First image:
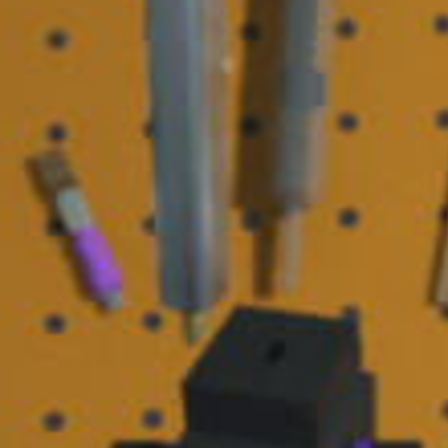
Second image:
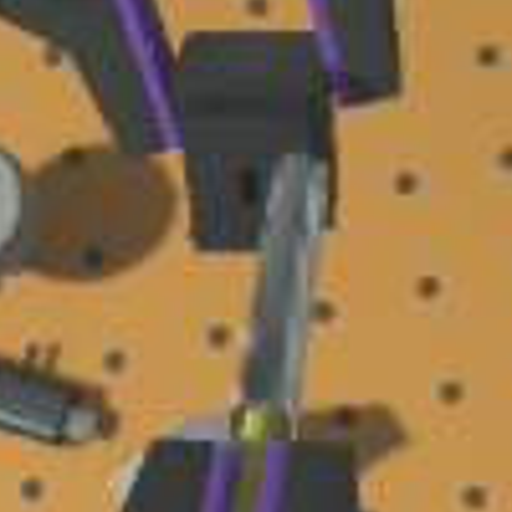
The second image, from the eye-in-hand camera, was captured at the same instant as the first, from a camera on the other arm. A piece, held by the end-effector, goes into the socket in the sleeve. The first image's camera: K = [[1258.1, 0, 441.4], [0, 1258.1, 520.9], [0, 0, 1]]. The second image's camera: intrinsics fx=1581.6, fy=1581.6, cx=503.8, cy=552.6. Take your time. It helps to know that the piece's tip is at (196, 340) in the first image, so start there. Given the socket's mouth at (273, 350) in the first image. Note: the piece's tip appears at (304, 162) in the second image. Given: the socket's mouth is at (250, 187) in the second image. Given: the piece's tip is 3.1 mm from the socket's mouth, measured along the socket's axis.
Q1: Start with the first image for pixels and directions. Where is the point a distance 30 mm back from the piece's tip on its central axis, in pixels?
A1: (186, 61)
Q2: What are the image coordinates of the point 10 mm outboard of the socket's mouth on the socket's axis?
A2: (268, 272)
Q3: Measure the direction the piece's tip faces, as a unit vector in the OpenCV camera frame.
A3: [-0.08, 0.82, 0.56]
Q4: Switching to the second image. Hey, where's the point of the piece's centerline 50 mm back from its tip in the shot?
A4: (260, 445)
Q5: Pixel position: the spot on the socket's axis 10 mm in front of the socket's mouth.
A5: (242, 228)
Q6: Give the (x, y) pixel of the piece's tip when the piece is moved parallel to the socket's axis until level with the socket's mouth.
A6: (306, 150)
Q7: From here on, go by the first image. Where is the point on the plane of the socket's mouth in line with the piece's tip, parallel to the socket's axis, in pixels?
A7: (198, 364)
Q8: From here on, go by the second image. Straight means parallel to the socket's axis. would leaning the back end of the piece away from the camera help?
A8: no
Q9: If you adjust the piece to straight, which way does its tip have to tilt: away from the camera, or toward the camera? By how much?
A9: Away from the camera, 6 degrees
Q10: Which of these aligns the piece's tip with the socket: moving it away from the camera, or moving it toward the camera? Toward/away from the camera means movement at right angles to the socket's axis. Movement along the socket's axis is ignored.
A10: Away
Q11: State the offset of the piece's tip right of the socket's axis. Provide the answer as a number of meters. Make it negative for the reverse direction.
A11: 0.0059
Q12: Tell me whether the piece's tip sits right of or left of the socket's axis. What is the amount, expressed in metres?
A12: Right, 0.0059 m
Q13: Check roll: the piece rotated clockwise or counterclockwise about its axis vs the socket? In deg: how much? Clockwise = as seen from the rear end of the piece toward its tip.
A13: Can't tell exactly from this view: somewhere between 14° clockwise and 25° counterclockwise. A closer look or another angle would help.
